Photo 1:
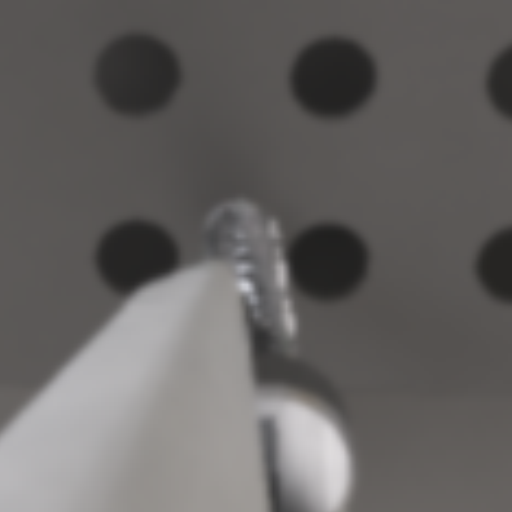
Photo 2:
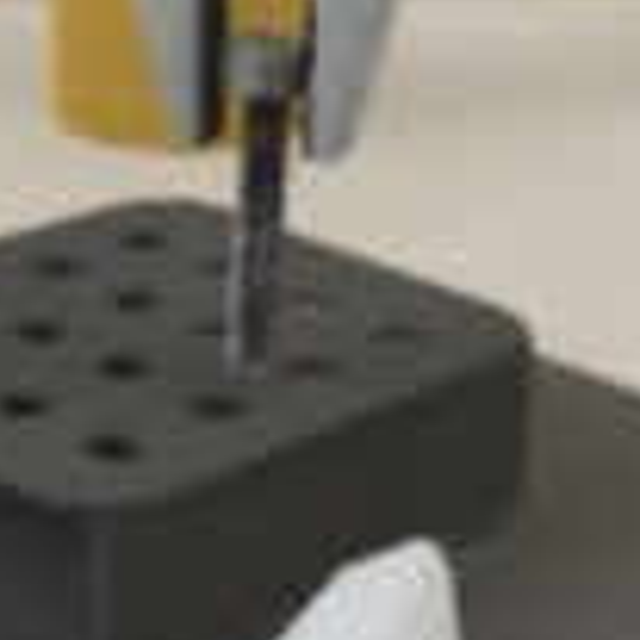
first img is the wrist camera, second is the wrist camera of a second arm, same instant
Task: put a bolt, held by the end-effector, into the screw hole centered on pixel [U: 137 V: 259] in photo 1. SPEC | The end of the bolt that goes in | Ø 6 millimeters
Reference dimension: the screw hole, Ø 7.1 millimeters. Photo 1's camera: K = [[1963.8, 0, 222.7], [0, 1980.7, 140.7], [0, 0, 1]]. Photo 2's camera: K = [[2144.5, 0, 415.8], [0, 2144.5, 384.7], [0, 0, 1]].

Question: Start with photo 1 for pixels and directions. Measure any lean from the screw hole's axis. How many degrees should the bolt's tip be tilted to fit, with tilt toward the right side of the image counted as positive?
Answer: 3°

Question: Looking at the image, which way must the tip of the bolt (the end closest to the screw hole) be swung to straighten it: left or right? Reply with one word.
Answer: right

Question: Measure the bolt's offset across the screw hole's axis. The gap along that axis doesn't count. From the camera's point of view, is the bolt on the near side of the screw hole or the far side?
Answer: The near side.

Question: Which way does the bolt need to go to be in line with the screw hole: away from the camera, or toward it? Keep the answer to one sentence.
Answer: It needs to go away from the camera.

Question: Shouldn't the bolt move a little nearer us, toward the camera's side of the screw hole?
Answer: No

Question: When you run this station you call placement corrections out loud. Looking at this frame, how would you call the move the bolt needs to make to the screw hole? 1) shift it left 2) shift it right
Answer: 1
